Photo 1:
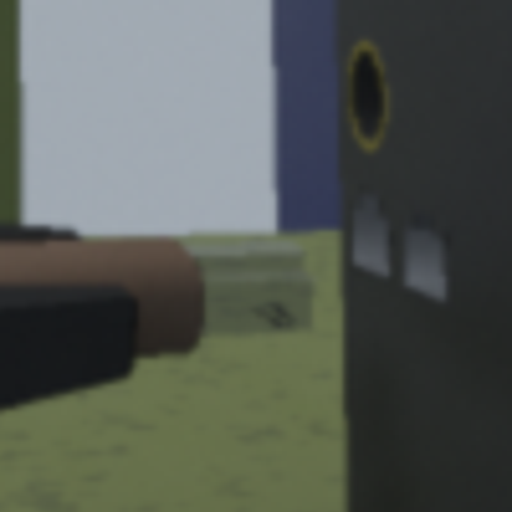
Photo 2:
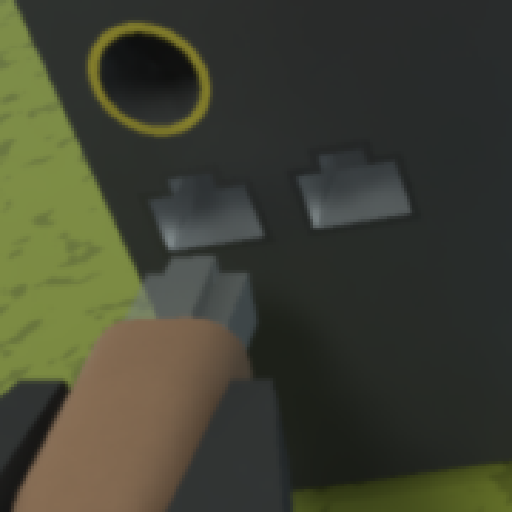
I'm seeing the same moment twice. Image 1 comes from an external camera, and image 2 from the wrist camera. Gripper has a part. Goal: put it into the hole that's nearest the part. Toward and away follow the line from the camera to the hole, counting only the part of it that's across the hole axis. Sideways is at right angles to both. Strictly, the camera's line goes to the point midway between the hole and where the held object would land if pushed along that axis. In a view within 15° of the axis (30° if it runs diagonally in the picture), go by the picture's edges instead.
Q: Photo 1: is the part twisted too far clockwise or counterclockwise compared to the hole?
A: clockwise

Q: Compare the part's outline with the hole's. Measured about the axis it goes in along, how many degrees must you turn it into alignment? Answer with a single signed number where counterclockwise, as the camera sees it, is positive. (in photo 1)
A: +9.8 degrees

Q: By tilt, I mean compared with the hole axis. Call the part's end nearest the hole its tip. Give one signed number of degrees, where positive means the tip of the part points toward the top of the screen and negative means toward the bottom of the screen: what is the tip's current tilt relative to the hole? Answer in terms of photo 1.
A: -1.6

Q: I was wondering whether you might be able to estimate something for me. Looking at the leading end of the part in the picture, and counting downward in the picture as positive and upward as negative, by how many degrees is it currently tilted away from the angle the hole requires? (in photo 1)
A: +1.6°

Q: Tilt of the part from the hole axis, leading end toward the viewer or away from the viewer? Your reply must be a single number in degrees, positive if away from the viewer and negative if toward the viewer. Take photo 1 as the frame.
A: +3.4

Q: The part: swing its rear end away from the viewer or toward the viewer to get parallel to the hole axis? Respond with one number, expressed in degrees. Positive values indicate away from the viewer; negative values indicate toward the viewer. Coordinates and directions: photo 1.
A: +3.4

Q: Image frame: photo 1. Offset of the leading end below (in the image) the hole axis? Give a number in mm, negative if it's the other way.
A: +5.0
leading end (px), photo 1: (295, 289)
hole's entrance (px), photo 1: (370, 241)
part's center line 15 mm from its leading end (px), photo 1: (182, 295)
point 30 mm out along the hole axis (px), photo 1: (140, 259)
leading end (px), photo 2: (203, 297)
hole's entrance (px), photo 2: (206, 218)
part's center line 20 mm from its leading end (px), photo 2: (164, 389)
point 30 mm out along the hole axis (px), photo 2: (137, 358)
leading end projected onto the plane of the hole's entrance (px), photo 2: (223, 253)
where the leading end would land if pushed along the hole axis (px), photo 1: (372, 282)
